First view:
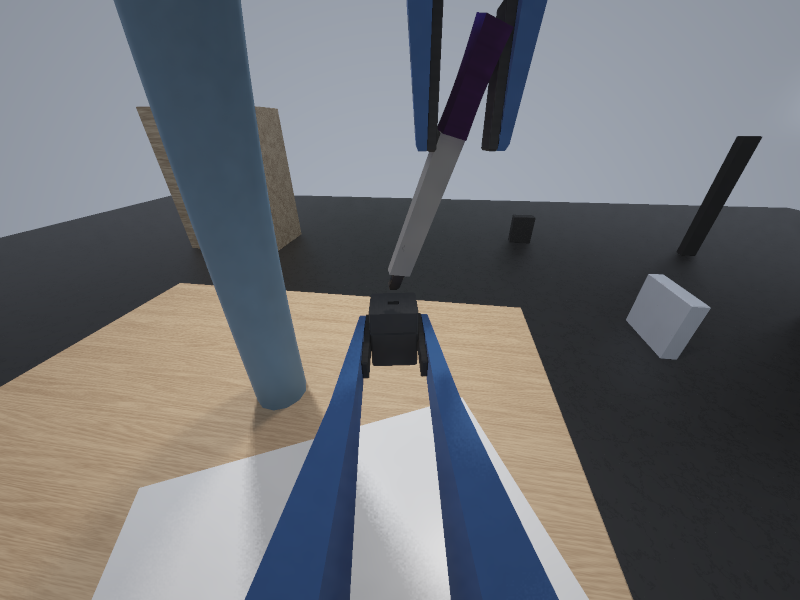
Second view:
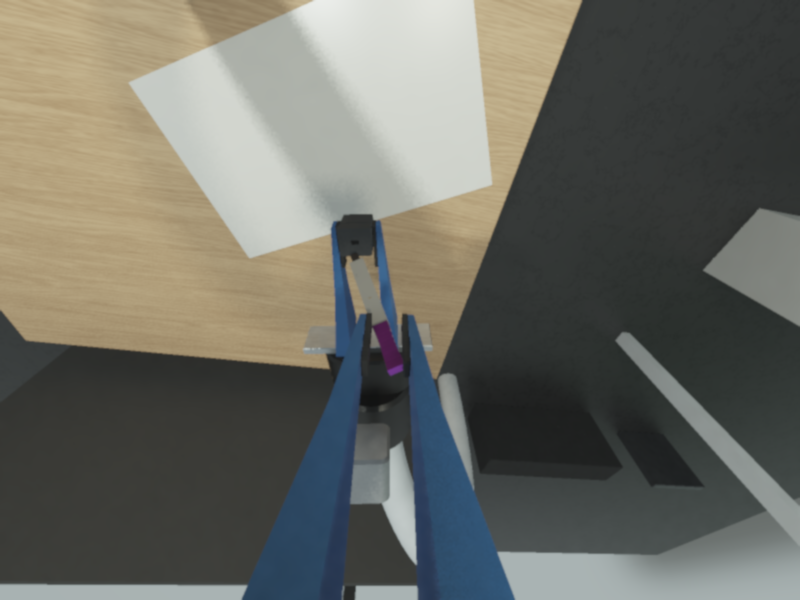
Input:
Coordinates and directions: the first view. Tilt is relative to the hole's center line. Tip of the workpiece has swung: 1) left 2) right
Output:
1
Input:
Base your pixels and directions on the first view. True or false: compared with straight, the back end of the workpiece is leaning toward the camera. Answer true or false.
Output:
true
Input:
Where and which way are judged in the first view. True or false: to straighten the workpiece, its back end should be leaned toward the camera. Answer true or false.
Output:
false
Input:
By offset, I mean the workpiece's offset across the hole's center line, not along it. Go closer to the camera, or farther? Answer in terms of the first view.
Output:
Farther.
